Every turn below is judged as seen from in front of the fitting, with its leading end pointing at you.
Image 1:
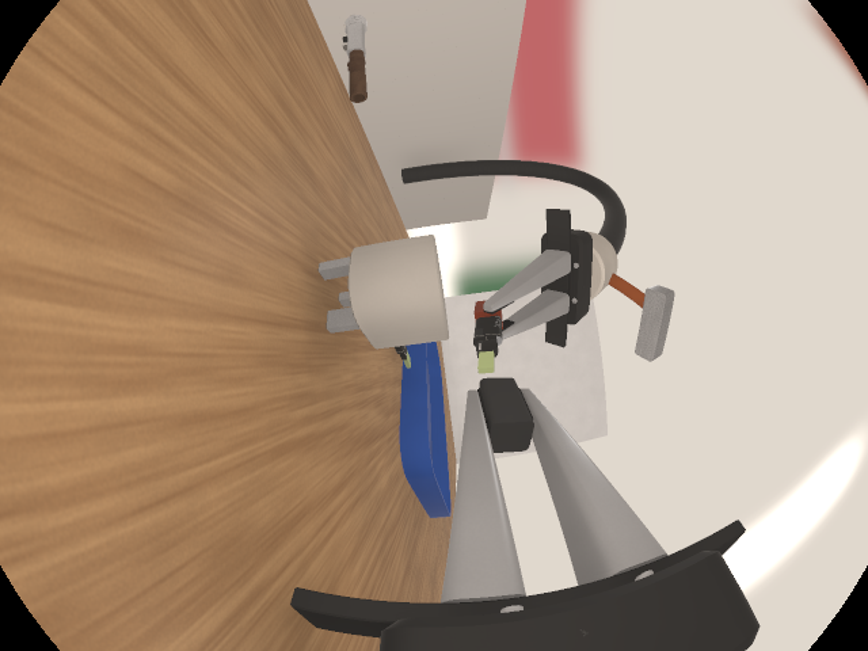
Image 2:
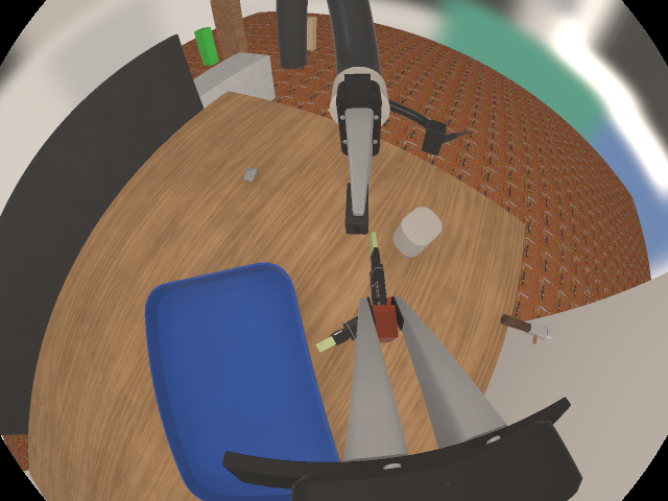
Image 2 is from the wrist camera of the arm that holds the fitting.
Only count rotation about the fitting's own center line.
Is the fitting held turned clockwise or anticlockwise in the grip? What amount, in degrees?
Anticlockwise, 5°
